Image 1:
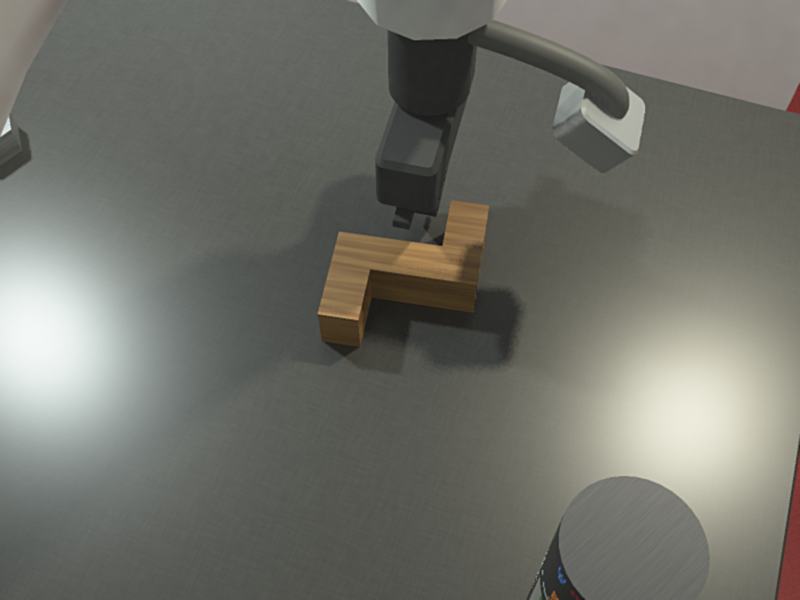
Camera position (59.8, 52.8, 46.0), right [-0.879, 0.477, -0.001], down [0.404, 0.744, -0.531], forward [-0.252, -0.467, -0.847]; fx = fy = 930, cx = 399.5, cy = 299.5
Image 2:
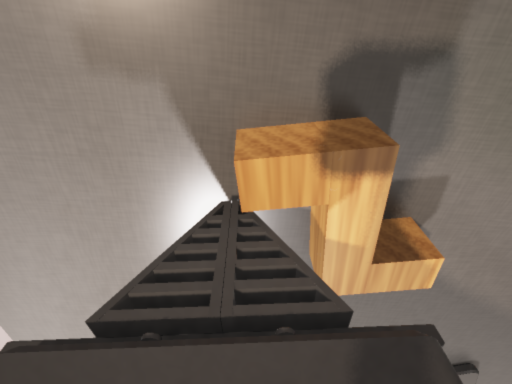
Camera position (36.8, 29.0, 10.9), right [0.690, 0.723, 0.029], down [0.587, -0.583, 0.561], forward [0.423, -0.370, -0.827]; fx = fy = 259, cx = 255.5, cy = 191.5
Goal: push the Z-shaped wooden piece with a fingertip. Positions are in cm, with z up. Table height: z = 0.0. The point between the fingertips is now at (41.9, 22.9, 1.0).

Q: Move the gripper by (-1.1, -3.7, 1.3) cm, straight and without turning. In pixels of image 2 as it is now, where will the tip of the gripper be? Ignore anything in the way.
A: (163, 261)

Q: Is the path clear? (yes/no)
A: yes

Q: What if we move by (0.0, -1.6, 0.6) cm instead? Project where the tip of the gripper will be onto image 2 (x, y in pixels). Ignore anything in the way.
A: (209, 240)

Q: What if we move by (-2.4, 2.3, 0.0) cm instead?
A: (229, 152)

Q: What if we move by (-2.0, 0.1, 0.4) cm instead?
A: (201, 194)
